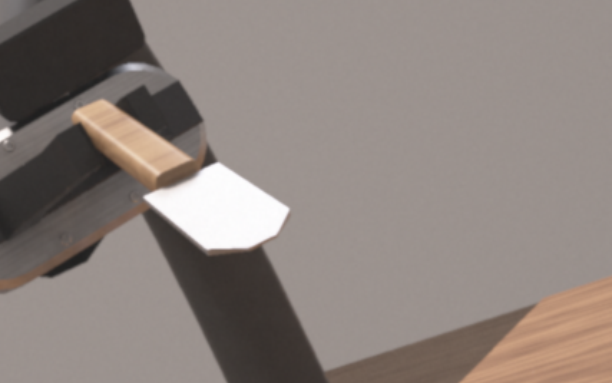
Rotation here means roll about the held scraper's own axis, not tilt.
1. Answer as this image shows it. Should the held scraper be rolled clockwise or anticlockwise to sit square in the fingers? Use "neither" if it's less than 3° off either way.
Anticlockwise

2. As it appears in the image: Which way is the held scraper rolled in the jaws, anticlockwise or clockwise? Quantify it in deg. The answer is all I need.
Clockwise, 6°

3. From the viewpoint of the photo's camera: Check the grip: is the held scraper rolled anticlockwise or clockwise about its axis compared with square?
Clockwise

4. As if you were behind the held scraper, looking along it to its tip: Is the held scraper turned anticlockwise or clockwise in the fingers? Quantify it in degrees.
Anticlockwise, 6°
